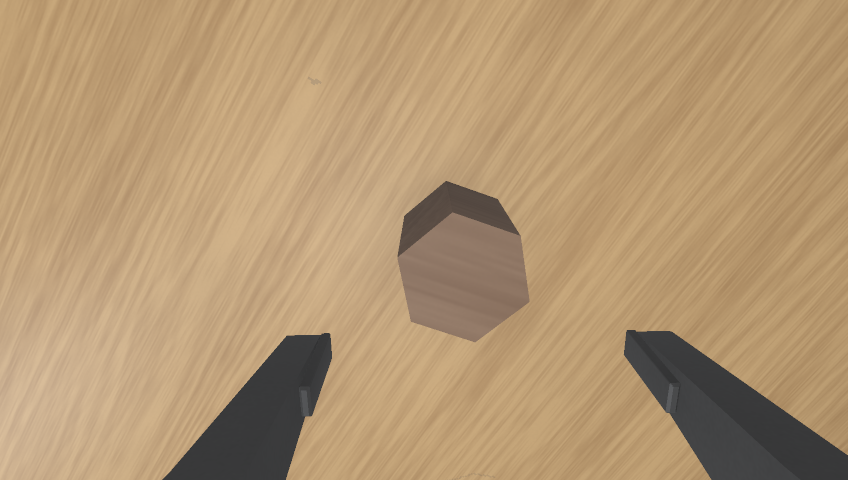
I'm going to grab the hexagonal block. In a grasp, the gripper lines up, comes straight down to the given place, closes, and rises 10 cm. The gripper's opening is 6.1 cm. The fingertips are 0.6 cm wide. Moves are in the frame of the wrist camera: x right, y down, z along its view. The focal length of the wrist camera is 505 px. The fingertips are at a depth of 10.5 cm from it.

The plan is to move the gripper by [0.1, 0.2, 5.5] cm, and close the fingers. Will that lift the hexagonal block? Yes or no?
No

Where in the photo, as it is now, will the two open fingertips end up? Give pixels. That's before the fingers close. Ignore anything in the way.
[365, 314] and [557, 312]

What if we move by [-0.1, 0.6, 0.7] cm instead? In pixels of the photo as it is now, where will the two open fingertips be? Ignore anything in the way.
[334, 363] and [609, 360]

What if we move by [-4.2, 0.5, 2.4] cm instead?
[184, 344] and [423, 341]
